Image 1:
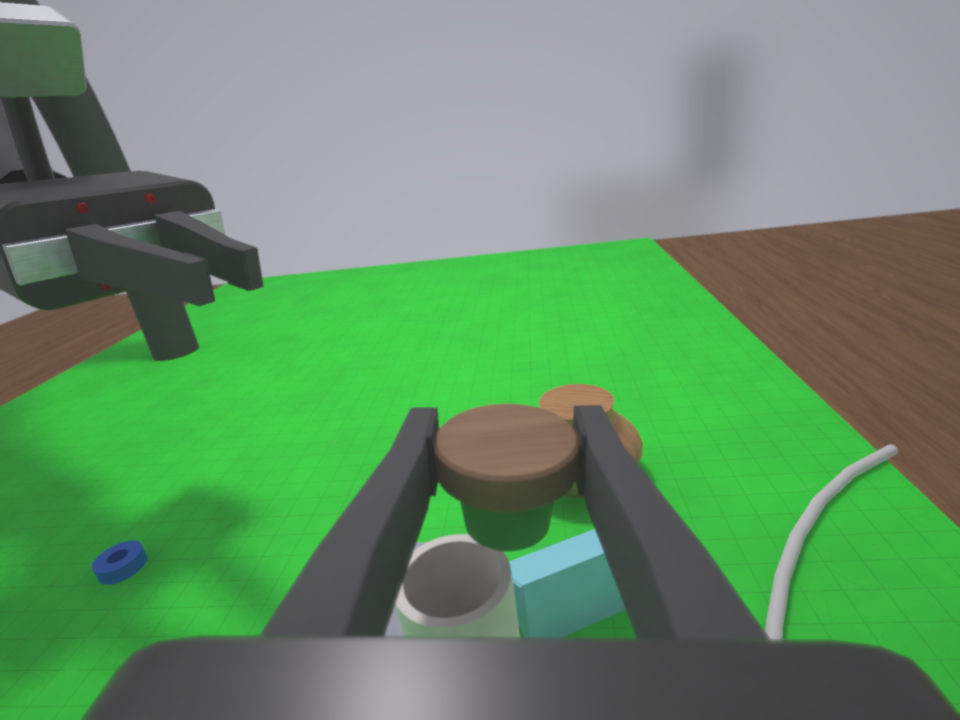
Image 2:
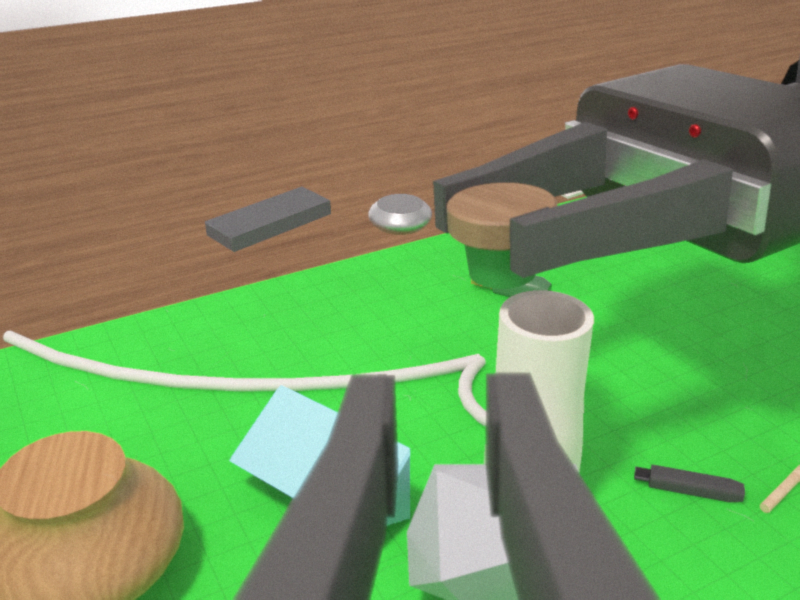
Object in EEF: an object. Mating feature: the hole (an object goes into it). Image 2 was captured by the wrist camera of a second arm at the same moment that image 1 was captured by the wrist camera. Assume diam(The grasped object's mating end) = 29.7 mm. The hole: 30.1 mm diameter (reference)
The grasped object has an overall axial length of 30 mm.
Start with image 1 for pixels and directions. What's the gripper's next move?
Swing the object's upper end 5.1 degrees left, pivoting on its lower end. Move the object 19 mm left and 6 mm towards the camera. Then guide it straight in.
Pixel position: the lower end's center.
(507, 521)
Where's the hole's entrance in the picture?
(452, 576)
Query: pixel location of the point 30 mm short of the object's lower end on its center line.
(505, 436)
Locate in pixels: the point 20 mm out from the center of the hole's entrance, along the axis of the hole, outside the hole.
(442, 524)
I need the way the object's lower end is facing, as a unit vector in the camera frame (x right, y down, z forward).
[0.03, 0.92, 0.39]
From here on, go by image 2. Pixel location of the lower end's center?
(502, 273)
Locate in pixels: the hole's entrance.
(546, 314)
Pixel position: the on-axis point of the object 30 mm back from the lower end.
(501, 202)
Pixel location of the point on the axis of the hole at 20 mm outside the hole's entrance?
(550, 270)
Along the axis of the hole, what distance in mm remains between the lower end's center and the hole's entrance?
12 mm
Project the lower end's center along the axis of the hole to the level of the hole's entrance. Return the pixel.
(500, 299)
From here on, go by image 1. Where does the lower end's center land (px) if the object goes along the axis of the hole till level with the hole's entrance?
(511, 551)
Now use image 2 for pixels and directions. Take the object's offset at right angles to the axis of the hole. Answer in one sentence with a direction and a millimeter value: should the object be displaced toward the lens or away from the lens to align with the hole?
It should be displaced 8 mm toward the lens.
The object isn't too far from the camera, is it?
Yes, it is.
